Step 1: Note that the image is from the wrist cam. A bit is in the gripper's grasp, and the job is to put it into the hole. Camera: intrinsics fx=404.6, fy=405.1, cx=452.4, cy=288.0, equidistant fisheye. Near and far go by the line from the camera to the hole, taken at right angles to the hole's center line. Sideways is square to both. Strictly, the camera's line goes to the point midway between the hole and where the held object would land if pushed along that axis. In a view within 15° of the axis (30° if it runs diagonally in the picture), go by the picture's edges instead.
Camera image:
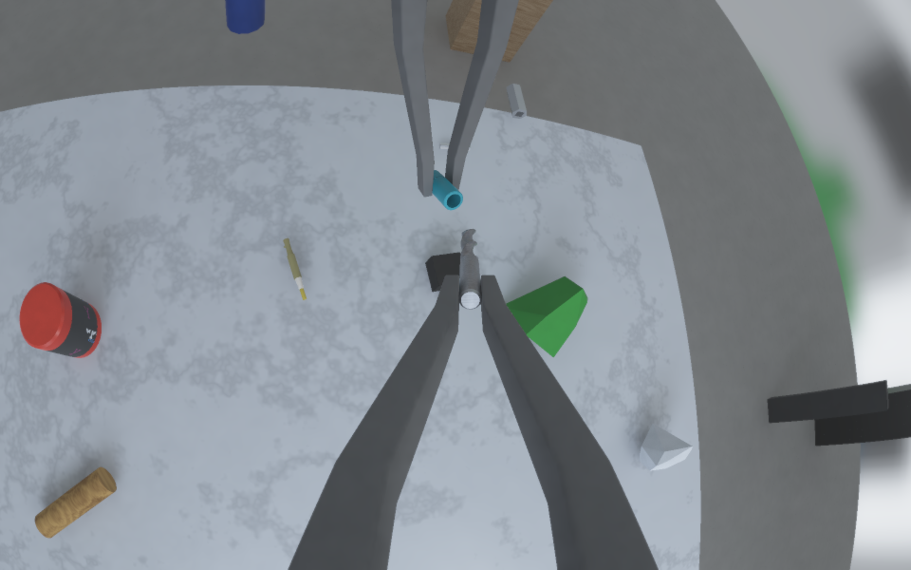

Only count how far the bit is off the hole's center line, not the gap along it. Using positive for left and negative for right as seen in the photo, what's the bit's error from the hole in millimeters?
+5.4 mm
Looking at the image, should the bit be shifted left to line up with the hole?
No
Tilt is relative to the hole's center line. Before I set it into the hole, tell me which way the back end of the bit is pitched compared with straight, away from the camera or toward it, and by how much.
Toward the camera by 30°
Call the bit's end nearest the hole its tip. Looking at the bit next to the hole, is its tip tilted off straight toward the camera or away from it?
Its tip is tilted off away from the camera.
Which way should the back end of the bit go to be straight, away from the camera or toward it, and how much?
Away from the camera, 30 degrees.
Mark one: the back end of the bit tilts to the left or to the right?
left
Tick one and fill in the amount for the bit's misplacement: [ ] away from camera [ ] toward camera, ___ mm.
Away from camera, 2.9 mm
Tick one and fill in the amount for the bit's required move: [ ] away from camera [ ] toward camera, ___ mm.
Toward camera, 2.9 mm
